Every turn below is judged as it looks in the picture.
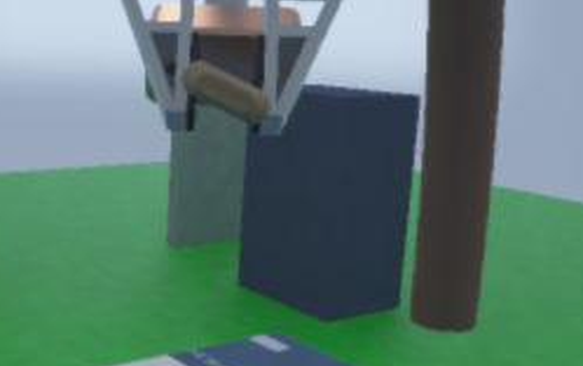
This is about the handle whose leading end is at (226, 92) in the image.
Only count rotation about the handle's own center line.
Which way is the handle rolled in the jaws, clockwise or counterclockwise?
clockwise
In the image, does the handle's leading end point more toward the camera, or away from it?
toward
